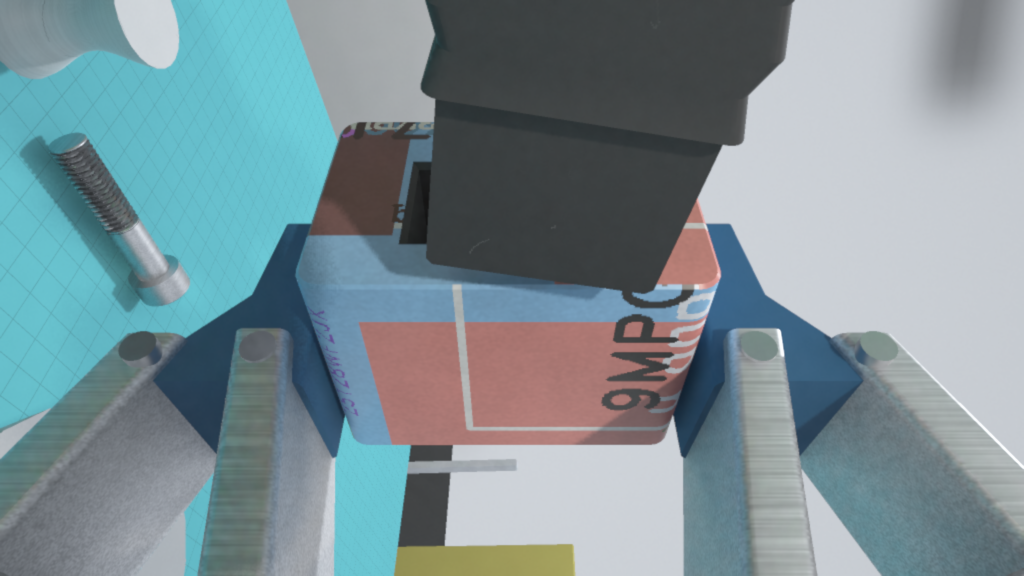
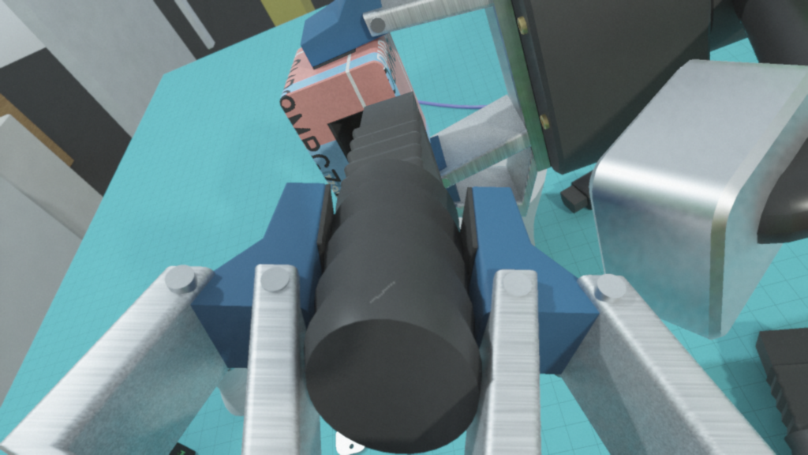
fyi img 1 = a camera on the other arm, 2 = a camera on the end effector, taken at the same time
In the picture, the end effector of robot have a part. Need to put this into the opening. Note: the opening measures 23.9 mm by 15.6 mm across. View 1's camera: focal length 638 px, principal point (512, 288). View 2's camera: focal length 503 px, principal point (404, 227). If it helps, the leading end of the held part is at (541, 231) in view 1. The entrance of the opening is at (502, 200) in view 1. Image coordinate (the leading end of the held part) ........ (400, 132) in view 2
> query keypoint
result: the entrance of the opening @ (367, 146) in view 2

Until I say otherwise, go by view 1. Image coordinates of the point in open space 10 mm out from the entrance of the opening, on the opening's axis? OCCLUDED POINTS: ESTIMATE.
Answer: (501, 136)
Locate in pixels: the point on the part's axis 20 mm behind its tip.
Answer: (581, 67)
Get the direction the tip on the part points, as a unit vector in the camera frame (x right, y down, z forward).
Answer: [-0.14, 0.65, 0.75]
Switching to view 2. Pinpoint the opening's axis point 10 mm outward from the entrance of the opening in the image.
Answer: (366, 164)
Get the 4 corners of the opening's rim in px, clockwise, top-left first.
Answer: (330, 125), (374, 108), (402, 167), (361, 180)
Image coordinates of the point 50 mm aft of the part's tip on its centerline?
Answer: (398, 219)
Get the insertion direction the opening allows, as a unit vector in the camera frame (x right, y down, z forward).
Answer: [-0.01, -0.66, 0.75]
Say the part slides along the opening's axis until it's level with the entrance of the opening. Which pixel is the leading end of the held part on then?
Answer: (400, 121)
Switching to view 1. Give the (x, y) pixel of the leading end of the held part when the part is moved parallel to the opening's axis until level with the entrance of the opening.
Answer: (539, 273)
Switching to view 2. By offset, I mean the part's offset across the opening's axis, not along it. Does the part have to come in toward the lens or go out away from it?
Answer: out
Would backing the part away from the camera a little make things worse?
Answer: No
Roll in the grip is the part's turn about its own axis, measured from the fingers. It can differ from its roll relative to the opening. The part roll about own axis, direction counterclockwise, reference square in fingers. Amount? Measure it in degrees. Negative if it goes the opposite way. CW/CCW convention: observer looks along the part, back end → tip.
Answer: 19
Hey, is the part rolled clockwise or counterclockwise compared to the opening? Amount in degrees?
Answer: Clockwise, 3 degrees
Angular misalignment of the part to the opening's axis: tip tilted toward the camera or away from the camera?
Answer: Away
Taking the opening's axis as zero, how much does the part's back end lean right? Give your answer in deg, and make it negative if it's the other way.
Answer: -2
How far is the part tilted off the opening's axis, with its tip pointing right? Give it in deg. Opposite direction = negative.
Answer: 2
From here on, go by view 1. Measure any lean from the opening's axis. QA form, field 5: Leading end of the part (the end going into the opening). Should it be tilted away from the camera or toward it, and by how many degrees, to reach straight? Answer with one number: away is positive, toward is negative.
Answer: -2°
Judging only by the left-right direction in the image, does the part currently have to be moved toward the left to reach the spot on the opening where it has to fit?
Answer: Yes
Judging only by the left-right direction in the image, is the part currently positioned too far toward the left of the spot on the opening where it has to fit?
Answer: No
